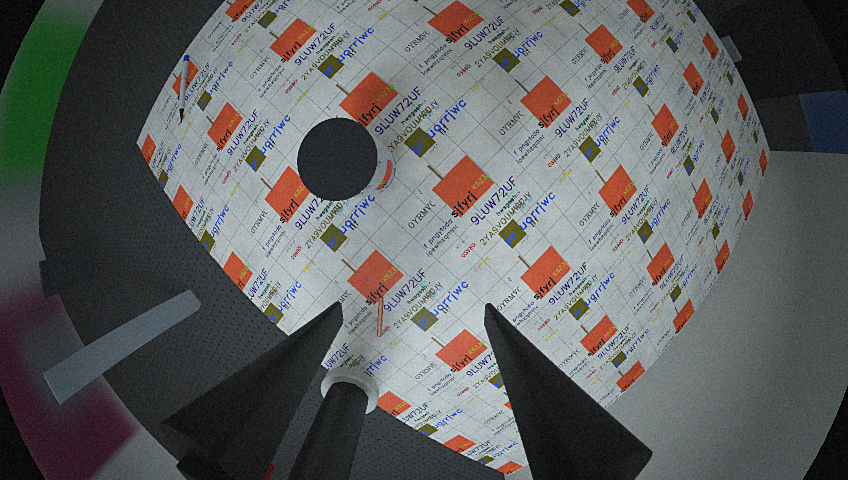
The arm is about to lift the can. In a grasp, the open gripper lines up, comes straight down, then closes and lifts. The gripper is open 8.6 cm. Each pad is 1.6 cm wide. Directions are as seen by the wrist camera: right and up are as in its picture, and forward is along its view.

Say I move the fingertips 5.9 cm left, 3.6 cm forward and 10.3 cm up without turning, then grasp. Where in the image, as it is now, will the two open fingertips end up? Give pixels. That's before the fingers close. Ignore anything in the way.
(287, 165) and (392, 158)

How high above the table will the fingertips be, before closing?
12.6 cm

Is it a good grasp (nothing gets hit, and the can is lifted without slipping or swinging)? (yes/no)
no

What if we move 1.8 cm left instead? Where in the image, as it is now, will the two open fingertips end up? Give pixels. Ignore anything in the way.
(315, 310) and (454, 314)

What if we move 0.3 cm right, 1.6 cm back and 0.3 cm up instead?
(339, 313) and (496, 315)

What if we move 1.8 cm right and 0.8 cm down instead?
(372, 325) and (512, 324)

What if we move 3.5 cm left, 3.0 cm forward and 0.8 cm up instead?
(308, 289) and (425, 292)
